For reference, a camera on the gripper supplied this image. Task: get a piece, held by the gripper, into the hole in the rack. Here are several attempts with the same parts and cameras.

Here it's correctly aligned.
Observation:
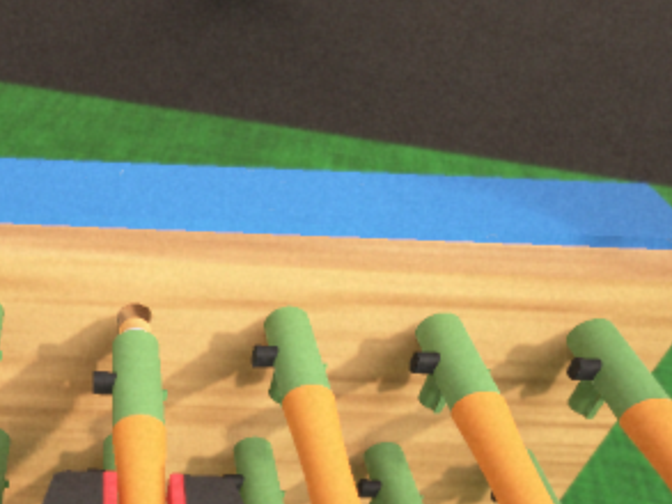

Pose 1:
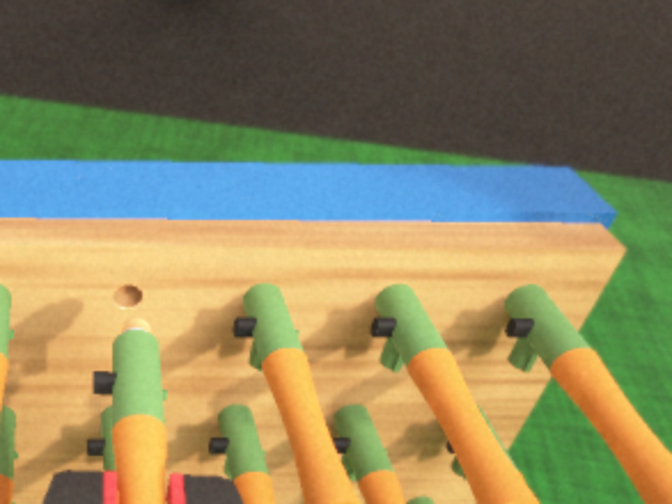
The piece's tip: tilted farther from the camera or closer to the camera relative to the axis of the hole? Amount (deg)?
0°
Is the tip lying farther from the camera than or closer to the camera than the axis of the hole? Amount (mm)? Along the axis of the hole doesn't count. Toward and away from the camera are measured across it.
7.6 mm closer
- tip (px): (134,326)

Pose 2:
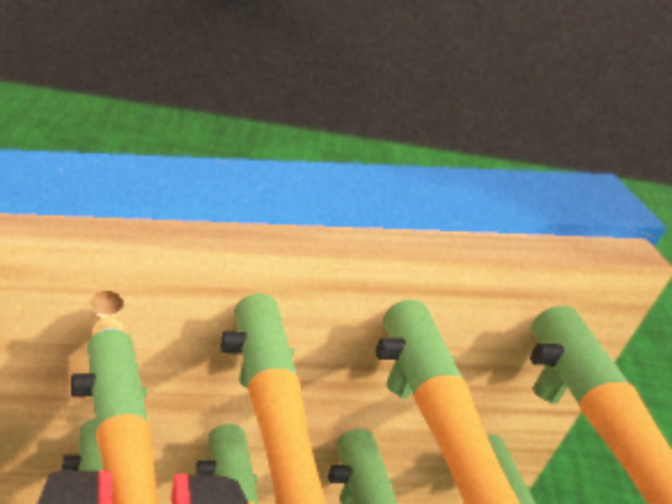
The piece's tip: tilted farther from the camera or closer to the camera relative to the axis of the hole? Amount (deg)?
0°
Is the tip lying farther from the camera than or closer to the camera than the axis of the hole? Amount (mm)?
0.0 mm
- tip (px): (107,326)

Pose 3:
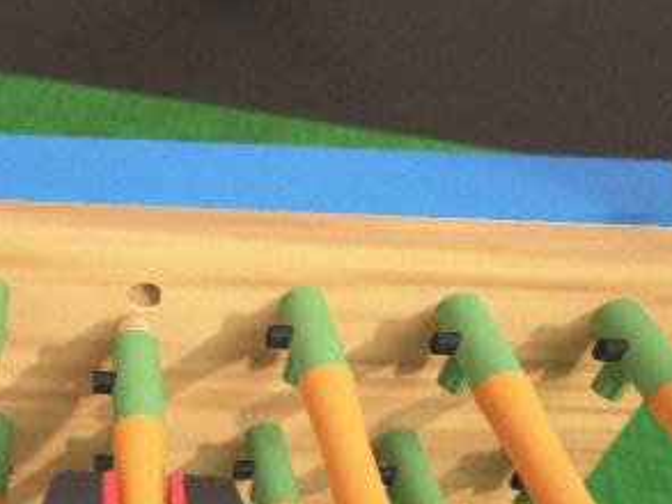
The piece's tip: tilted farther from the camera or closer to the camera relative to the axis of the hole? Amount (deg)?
0°
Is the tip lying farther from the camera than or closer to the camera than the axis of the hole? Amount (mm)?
5.2 mm farther
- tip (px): (134,326)
